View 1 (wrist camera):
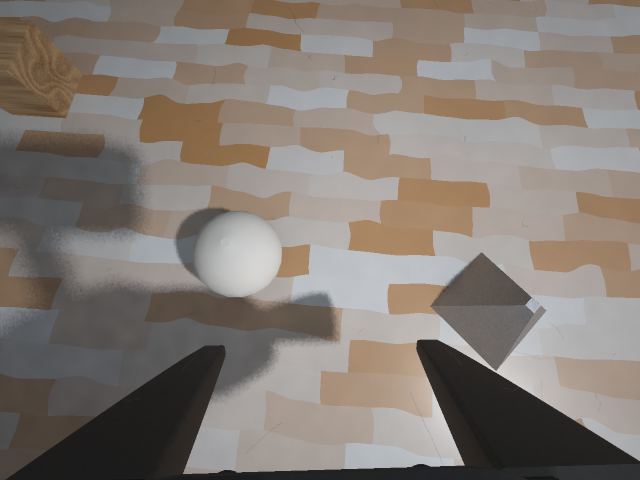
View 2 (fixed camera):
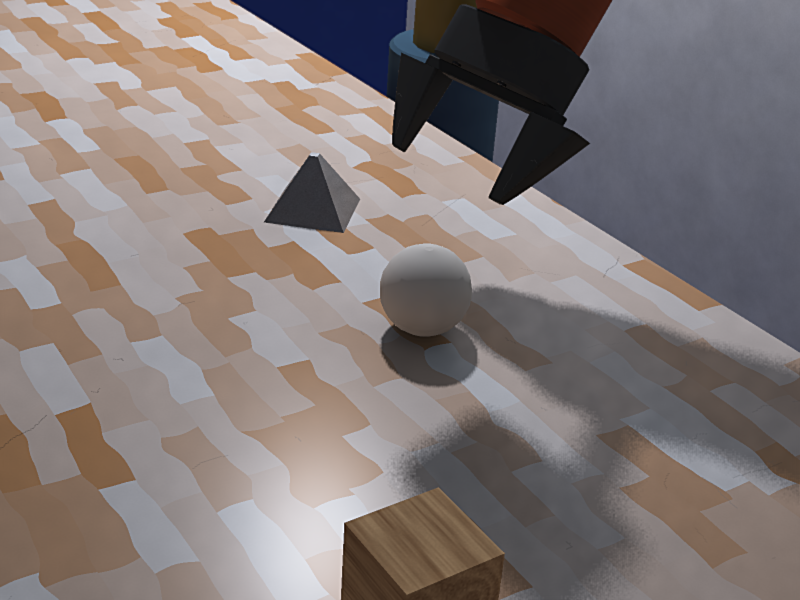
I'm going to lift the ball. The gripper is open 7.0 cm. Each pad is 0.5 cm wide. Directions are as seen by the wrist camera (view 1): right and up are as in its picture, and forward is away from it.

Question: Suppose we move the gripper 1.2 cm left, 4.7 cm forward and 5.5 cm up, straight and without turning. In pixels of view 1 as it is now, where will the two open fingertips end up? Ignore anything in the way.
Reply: (232, 212) and (364, 209)

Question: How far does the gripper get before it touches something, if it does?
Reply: About 3.7 cm
